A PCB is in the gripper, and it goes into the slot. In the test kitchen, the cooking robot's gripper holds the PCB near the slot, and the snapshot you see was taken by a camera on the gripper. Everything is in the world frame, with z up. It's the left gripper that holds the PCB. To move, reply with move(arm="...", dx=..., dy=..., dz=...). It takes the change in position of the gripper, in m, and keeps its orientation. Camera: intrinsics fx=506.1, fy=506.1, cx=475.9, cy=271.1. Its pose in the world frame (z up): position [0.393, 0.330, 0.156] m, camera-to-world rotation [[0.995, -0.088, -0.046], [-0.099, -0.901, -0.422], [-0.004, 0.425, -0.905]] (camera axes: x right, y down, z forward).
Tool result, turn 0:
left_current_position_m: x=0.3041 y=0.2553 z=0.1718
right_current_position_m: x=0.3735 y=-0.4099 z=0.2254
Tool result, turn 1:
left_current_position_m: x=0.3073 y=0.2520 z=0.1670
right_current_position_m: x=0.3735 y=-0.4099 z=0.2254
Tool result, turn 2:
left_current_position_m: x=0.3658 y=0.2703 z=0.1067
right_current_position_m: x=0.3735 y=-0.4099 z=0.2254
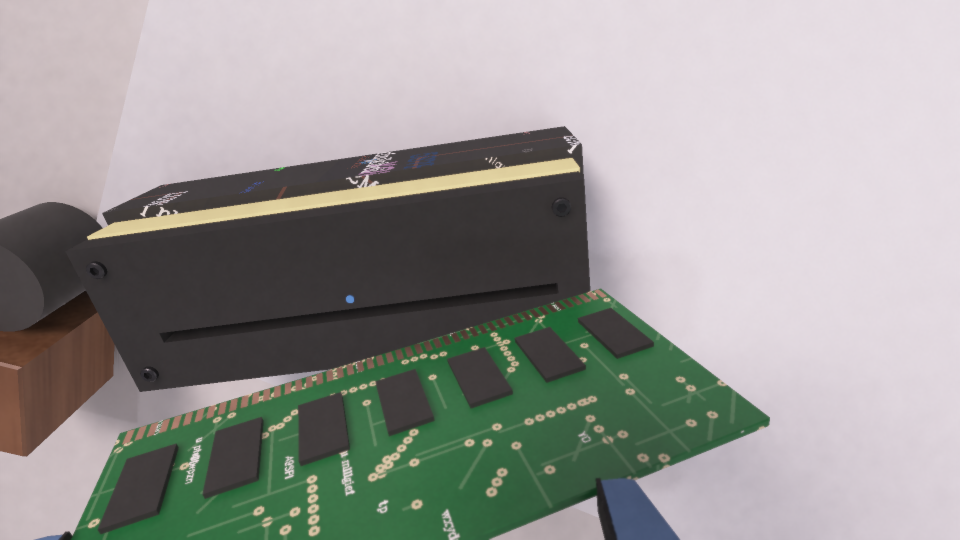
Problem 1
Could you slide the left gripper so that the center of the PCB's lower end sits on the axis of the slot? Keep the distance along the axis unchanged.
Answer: move(arm="left", dx=-0.0121, dy=-0.0016, dz=0.0000)
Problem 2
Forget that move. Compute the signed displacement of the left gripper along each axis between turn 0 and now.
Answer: x=0.0617 y=0.0150 z=-0.0651
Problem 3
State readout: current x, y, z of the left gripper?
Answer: x=0.3658 y=0.2703 z=0.1067
